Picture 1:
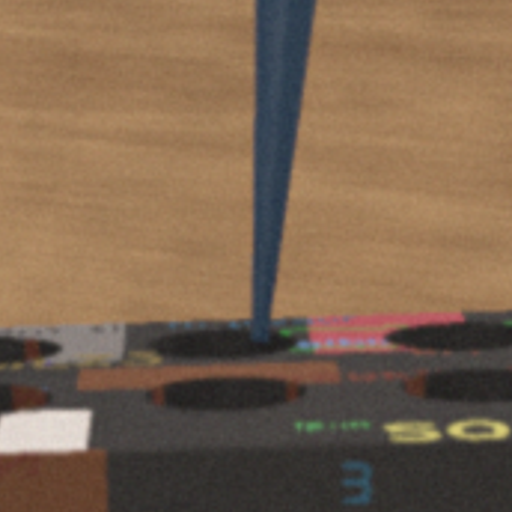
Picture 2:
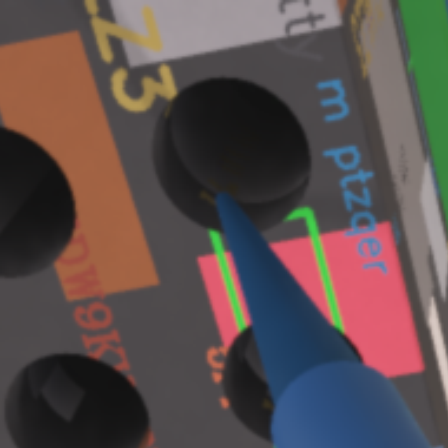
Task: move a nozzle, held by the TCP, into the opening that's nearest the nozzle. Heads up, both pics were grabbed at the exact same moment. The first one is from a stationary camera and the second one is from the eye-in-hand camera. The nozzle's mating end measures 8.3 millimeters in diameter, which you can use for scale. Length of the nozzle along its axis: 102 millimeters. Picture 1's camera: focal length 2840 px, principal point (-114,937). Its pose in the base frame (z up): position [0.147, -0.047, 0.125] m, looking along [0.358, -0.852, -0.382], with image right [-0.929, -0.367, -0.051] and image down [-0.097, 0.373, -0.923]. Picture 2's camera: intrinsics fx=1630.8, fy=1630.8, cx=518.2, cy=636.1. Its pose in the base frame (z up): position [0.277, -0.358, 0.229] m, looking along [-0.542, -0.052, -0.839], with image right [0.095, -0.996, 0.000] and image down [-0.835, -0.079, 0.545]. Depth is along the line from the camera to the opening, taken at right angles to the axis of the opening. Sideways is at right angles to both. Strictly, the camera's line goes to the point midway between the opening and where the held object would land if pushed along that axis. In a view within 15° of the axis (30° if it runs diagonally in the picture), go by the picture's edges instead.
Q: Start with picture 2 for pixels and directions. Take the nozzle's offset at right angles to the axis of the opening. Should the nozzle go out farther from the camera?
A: No
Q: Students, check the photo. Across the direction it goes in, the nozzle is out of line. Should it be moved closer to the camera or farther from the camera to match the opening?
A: Closer
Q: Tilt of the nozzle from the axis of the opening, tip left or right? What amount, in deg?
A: 16.5° left
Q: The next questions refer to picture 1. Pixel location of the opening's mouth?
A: (222,343)
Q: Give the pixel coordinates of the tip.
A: (259,342)
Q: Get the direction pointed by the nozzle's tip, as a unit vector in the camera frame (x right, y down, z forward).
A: [-0.07, 0.99, 0.10]
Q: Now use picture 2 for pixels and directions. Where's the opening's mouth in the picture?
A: (231,158)
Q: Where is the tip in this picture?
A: (223,200)
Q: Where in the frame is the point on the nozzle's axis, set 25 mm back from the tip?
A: (272,294)
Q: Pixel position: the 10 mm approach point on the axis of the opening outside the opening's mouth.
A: (215,190)
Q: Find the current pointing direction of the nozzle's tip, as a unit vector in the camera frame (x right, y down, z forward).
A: [-0.31, -0.54, 0.78]
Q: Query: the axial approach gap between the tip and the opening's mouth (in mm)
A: 0
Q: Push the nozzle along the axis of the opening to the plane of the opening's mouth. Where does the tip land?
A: (224,198)
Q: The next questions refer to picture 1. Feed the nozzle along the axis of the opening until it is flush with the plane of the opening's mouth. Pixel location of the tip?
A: (259,346)
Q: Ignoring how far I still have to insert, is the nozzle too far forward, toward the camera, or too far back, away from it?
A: It's too far forward.
